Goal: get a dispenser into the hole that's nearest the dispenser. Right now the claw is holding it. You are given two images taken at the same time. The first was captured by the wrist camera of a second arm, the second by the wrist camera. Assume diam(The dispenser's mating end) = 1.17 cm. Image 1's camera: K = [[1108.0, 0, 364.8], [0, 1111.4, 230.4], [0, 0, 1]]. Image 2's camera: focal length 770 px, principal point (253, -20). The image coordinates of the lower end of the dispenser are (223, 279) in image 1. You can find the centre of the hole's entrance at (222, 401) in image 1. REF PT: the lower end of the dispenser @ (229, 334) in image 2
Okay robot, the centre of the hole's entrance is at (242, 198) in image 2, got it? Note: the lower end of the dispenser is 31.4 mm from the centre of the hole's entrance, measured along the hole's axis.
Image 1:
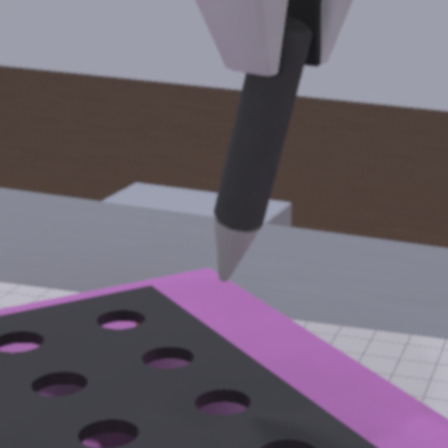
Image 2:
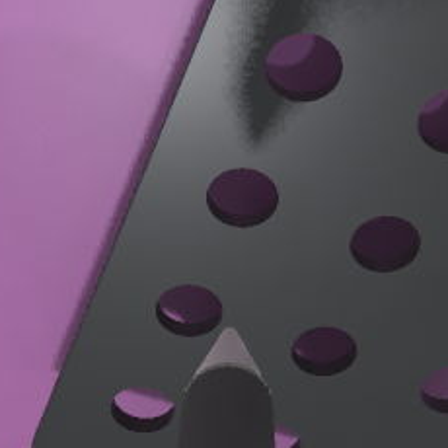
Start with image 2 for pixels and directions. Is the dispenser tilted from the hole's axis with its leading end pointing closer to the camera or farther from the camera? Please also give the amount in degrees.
16° farther
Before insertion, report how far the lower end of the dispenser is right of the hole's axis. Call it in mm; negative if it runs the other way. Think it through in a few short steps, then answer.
Leading end at (229, 334), hole at (242, 198)
Gap along the axis ≈ 31.4 mm
Pushed straight in, it lands at (234, 202)
Its miss has a component of 7.9 px left
Scale that way ≈ 5.28 px/mm
Offset = 7.9 / 5.28 = 1.5 mm
Final answer: -1.5
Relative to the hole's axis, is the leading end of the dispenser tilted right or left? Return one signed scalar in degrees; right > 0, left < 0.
0
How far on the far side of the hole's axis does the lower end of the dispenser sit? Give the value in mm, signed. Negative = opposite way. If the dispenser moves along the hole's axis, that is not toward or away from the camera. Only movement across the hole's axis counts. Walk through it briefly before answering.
Image 2: leading end at (229, 334), hole at (242, 198)
Image 1: leading end at (223, 279), hole at (222, 401)
Let g be the gap along the axis, d the offset away from image 2's camera, and s the offset to the right in image 2
s ≈ -1.5 mm
In image 2 it looks 20.0 mm out along the axis: 0.61 g + 0.79 d + 0.01 s = 20.0
In image 1 it looks 28.8 mm out along the axis: 0.89 g + 0.3 d - 0.34 s = 28.8
Solving: g = 31.4 mm, d = 1.1 mm
Final answer: 1.1
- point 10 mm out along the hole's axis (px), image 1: (222, 364)
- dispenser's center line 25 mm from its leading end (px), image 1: (245, 187)
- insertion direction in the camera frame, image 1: [-0.04, 0.95, 0.32]
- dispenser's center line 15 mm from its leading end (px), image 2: (227, 397)
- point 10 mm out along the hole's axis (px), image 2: (241, 233)
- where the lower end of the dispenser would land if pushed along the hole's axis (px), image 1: (223, 398)
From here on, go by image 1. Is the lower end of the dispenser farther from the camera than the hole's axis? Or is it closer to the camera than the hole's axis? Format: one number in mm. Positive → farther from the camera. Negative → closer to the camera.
1.9
